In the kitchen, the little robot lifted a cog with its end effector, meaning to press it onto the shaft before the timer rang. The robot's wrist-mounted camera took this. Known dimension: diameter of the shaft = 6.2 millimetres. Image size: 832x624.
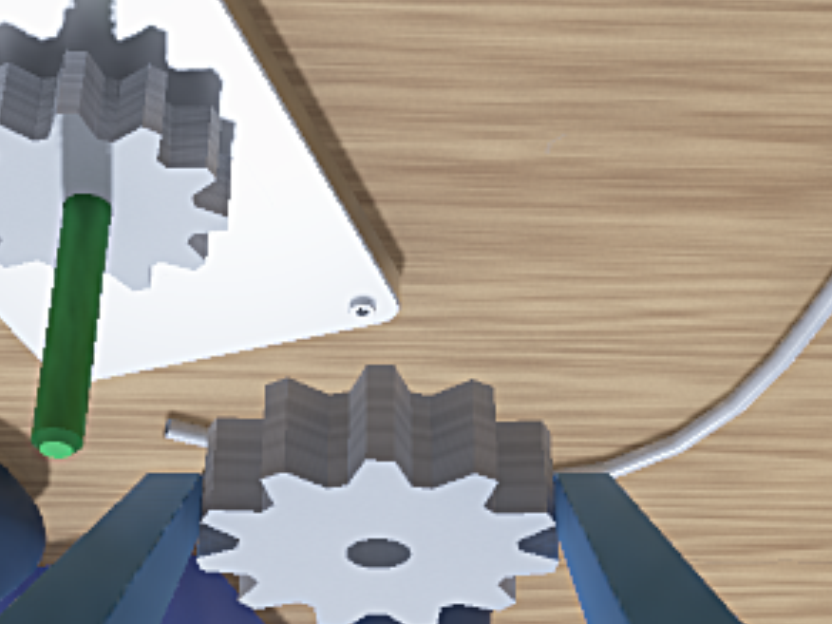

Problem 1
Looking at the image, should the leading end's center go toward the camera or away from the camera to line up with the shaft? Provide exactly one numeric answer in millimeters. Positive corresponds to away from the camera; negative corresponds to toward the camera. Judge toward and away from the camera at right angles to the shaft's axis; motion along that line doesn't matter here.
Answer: 25.9

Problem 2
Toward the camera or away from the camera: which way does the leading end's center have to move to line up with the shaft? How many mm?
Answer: away, 25.9 mm

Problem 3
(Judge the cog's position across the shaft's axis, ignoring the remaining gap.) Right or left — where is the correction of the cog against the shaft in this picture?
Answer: Left

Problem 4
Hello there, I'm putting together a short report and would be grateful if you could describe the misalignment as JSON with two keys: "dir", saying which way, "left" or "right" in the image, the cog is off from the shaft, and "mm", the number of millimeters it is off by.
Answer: {"dir": "right", "mm": 35.5}

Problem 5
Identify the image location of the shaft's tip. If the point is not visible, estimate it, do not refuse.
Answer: [56, 450]

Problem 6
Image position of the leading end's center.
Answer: [379, 463]

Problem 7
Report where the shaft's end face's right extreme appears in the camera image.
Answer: [72, 451]

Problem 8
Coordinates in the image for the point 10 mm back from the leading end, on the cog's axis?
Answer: [378, 549]

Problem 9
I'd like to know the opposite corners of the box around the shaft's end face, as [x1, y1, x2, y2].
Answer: [39, 441, 72, 458]

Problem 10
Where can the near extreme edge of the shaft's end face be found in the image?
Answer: [55, 441]

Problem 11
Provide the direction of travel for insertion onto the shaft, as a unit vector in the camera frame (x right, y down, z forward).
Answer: [0.00, -0.84, 0.54]

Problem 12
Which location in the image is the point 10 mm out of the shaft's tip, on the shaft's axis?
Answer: [46, 524]

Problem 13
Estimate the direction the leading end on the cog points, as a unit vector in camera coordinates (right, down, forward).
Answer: [0.00, -0.84, 0.54]

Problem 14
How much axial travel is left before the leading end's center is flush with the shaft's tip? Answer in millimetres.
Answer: 14.1 mm

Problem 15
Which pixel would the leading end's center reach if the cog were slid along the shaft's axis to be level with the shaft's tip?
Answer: [380, 350]

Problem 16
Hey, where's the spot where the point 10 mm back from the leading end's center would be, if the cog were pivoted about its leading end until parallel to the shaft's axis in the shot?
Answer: [378, 549]
